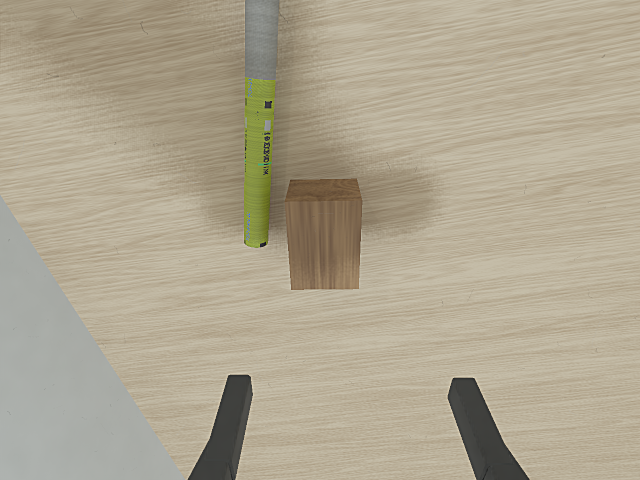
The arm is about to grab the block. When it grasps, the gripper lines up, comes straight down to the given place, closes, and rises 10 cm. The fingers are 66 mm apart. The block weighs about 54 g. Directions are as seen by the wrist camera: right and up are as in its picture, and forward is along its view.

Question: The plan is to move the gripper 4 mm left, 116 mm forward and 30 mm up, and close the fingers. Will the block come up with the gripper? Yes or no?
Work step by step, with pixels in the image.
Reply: Open fingertips: (280, 267) and (379, 268)
Their height above the table: 16 mm
Way in: clear.
The fingers overlap it by 20 mm from their tips.
Width at the pads: 42 mm
Once gripped, the pads press on it head-on.
Weight: about 54 g
Center of mass: (324, 233), 28 mm horizontally from the middle of where it's gripped
The pads can hold that.
Answer: Yes
